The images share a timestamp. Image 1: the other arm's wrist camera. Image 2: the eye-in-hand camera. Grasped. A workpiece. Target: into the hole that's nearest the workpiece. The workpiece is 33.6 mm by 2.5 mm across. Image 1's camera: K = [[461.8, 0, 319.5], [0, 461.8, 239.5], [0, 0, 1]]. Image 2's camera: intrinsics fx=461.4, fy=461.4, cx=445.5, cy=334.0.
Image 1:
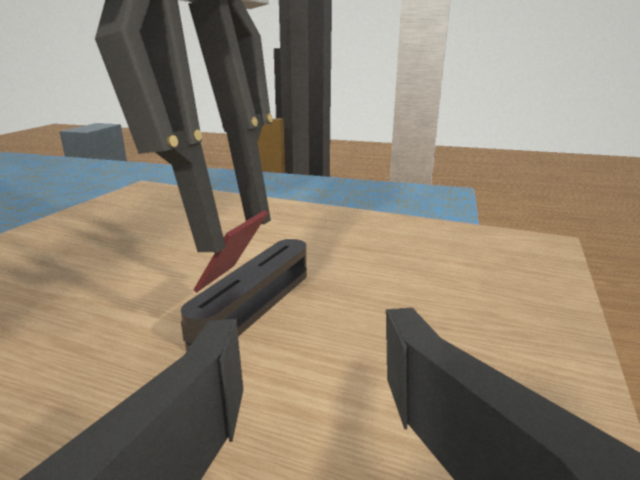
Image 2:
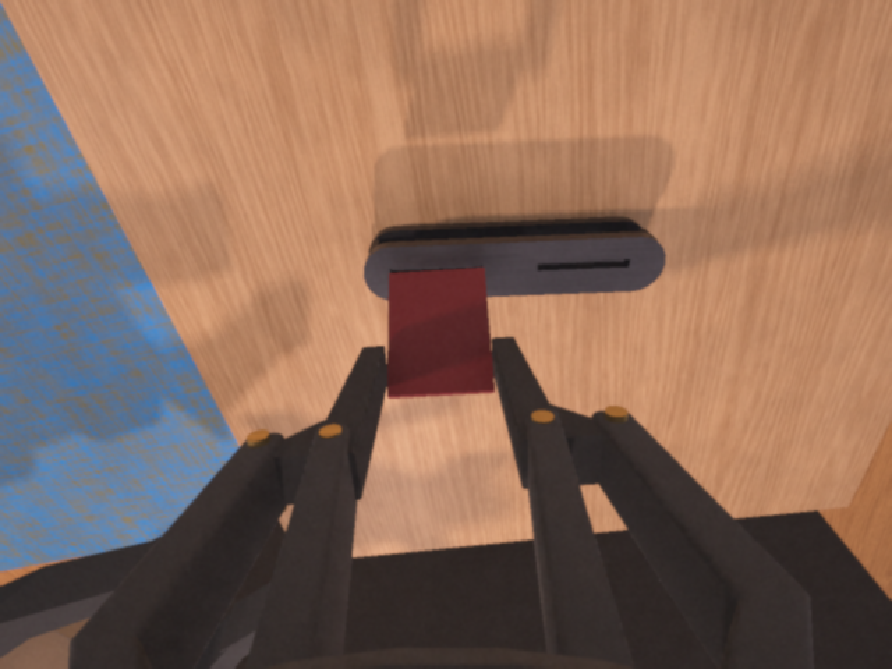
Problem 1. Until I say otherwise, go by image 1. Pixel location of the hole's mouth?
(220, 293)
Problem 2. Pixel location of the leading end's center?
(214, 277)
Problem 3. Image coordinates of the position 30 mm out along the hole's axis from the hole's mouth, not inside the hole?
(215, 243)
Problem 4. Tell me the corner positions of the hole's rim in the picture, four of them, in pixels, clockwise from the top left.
(197, 307), (236, 279), (241, 280), (202, 308)
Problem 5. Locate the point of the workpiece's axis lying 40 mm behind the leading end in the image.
(244, 228)
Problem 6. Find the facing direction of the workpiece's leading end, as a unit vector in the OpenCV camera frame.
[-0.50, 0.66, 0.56]
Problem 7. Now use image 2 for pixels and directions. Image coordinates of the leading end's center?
(436, 272)
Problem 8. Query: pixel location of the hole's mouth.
(436, 271)
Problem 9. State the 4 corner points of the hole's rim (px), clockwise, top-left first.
(389, 268), (482, 265), (482, 273), (390, 276)
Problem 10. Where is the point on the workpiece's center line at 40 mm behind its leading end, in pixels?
(440, 380)
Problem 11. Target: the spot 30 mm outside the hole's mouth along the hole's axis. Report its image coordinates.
(435, 310)
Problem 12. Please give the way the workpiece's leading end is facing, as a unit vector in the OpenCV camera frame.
[-0.04, -0.91, 0.41]
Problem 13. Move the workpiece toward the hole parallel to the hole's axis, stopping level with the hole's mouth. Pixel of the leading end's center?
(436, 262)
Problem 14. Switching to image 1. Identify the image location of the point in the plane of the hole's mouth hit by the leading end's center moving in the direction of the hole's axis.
(216, 291)
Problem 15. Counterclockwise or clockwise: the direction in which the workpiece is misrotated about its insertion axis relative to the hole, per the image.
counterclockwise
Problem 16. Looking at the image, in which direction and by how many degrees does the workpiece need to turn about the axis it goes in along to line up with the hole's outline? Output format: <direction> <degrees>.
clockwise 2
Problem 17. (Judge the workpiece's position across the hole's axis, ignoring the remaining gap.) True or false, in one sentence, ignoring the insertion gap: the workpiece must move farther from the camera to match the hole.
False, it must not move farther from the camera.
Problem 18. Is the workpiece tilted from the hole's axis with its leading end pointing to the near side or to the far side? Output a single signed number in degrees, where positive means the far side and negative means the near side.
24
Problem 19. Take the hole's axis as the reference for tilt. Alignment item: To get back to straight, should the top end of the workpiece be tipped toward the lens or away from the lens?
The top end should be tipped 24° away from the lens.
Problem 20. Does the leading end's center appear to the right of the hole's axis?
No
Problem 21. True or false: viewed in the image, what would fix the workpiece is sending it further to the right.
True
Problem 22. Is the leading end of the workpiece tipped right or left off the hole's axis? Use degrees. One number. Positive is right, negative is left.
-25
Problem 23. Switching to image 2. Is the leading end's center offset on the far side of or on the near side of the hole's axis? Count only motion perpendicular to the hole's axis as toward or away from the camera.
Near side
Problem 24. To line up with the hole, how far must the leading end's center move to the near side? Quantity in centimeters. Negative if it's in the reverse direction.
-0.3
